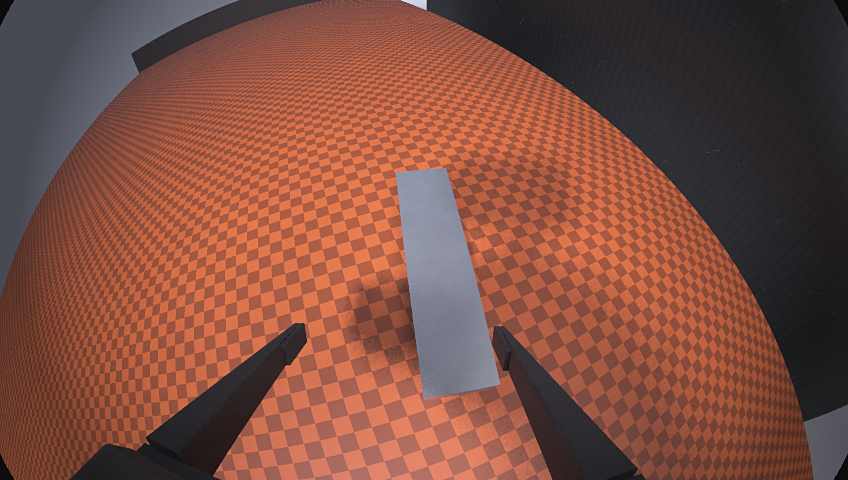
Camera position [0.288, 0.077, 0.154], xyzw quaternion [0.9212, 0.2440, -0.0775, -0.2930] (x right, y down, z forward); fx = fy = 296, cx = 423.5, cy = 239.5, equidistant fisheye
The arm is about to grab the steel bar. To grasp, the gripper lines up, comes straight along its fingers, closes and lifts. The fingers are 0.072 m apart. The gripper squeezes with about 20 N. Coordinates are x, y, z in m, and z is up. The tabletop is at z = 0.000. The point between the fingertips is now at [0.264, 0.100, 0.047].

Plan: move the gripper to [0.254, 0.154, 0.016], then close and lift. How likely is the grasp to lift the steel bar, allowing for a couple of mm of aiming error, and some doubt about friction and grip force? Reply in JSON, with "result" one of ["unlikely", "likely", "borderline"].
{"result": "borderline"}

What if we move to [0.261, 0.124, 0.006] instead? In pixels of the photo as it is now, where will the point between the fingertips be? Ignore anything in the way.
[423, 319]
